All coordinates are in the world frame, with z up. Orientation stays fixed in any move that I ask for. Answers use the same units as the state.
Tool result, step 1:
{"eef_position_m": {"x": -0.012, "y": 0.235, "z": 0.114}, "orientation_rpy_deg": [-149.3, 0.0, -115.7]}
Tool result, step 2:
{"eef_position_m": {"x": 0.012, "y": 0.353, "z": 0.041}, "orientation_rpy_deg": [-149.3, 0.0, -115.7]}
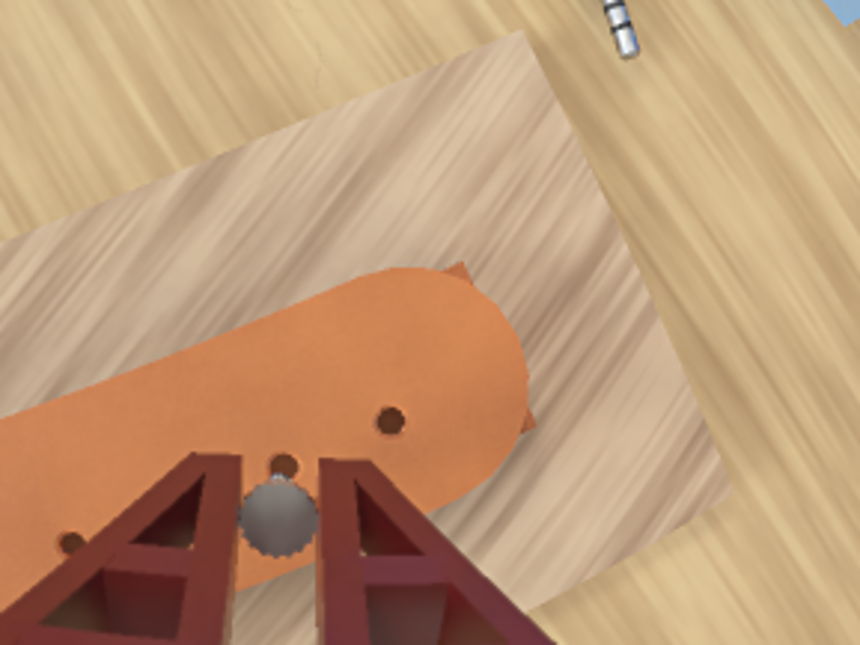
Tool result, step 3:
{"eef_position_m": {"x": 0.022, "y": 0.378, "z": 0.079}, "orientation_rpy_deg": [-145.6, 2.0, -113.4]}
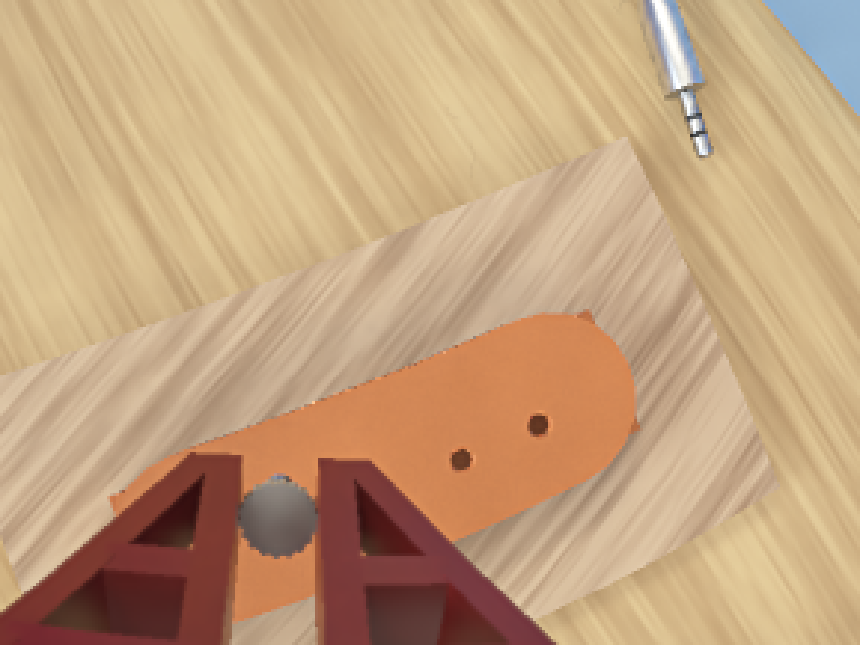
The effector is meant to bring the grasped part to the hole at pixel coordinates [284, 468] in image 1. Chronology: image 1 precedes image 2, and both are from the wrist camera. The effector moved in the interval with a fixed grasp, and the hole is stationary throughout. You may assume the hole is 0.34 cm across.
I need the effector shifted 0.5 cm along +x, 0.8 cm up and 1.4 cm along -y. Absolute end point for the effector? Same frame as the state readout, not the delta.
{"x": 0.027, "y": 0.364, "z": 0.087}
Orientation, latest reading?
[-145.6, 2.0, -113.4]
